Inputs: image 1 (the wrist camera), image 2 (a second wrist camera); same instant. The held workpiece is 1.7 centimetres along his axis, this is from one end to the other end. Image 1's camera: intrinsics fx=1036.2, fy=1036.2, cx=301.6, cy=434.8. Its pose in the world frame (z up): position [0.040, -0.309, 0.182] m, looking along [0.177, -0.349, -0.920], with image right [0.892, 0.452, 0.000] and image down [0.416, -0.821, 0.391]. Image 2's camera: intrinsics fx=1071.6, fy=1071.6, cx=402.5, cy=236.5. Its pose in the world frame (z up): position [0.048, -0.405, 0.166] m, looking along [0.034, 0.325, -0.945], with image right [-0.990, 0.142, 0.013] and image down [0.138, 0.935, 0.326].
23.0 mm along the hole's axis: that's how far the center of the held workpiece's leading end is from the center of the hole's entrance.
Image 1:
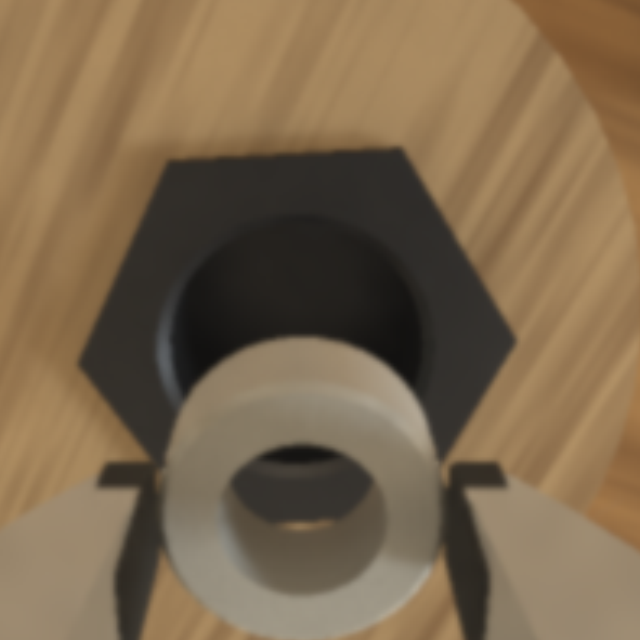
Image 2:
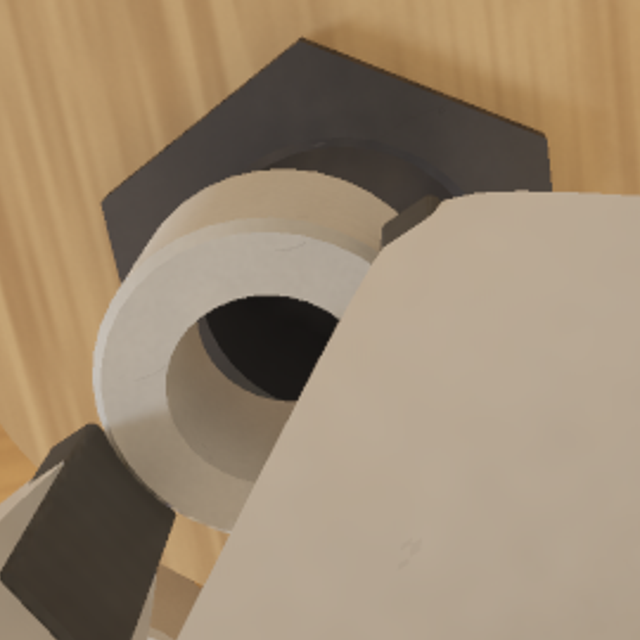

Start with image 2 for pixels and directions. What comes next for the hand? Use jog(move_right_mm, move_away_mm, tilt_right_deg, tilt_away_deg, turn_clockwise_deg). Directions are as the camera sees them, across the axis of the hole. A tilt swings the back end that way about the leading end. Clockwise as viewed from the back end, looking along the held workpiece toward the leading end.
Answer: jog(6.0, 4.9, 0, 0, 0)
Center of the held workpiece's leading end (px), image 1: x=301, y=462
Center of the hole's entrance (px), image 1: x=296, y=352
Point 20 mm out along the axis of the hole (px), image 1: x=295, y=400
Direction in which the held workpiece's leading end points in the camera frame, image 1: [-0.01, -0.39, 0.92]
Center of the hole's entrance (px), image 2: x=343, y=290
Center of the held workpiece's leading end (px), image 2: x=288, y=320
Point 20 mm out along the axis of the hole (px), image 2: x=336, y=355
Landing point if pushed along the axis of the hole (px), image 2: x=303, y=249
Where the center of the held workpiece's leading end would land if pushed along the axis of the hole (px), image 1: x=301, y=400
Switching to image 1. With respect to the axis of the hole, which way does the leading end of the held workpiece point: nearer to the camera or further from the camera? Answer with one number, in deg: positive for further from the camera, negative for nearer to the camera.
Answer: 0
